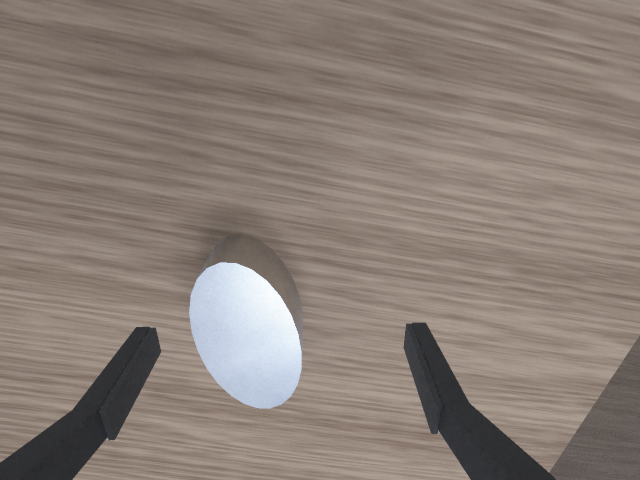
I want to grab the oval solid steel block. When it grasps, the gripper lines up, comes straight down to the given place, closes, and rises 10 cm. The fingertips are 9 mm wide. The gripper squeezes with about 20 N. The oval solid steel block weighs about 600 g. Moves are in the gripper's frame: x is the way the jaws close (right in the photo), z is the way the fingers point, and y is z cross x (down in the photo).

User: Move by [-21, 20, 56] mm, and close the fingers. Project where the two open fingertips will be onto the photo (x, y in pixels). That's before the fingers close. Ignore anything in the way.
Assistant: [166, 294] and [327, 292]

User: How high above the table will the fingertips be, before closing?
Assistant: 12 mm

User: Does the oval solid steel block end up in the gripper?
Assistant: Yes.
